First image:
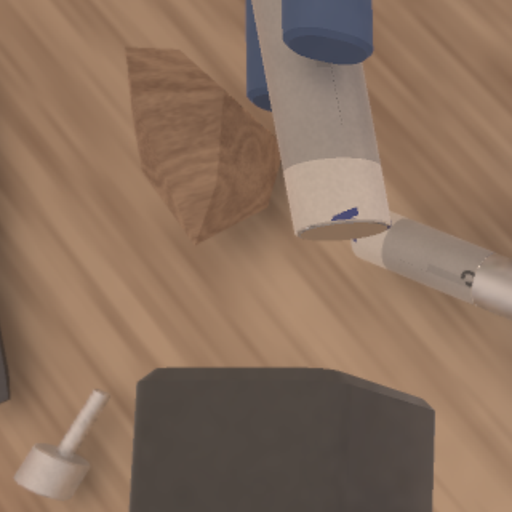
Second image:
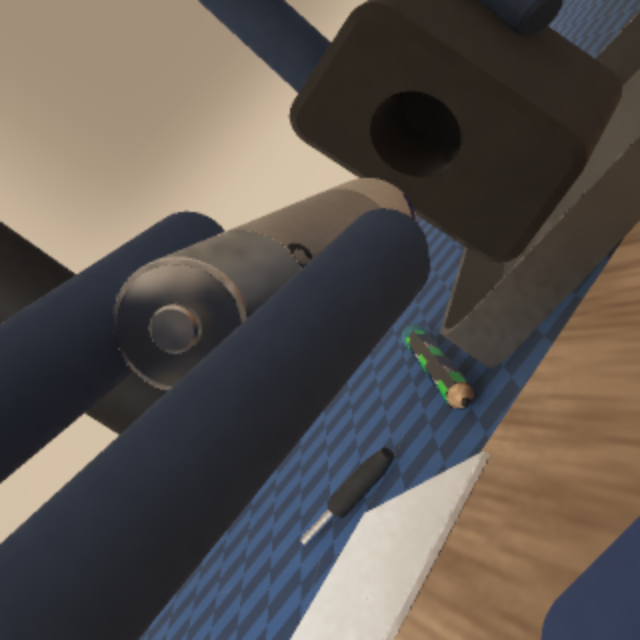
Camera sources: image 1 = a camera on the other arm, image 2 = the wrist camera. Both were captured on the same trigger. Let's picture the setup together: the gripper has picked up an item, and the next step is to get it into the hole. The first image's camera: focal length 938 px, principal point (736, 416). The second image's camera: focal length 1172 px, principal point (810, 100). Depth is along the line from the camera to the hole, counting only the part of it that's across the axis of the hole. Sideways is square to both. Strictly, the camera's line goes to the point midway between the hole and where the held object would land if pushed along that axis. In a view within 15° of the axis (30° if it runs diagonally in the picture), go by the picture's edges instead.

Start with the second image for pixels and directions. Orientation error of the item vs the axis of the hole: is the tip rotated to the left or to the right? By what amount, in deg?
0°
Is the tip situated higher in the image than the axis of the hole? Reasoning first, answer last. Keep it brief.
Tip at (369, 226), hole at (415, 134)
Gap along the axis ≈ 24.6 mm
Pushed straight in, it lands at (424, 164)
Its miss has a component of 30.5 px toward the bottom of the picture
Scale that way ≈ 5.77 px/mm
Offset = 30.5 / 5.77 = 5.3 mm
=> No
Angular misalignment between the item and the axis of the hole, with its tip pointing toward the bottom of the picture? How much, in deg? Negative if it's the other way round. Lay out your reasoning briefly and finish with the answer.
Tip at (369, 226)
50 mm back along its center line: (179, 326)
If it were straight, that would be at (193, 422)
The difference has a component of 92.0 px toward the top of the picture
At about 8.7 px/mm, that's 92.0 / 8.7 = 10.6 mm
Its tail end leans asin(10.6 / 50) = 12° that way, so its tip points toward the bottom of the picture
=> 12
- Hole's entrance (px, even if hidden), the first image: (303, 383)
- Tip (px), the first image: (344, 232)
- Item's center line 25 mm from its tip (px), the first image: (315, 73)
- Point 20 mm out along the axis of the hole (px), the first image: (308, 254)
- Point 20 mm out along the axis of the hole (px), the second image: (370, 180)
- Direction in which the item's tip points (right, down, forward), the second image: [0.01, -0.10, 1.00]
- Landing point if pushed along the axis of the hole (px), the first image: (338, 387)
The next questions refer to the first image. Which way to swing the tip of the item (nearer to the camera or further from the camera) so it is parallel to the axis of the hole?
Nearer
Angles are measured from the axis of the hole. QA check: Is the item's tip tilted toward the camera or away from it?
The tip is tilted 3° away from the camera.
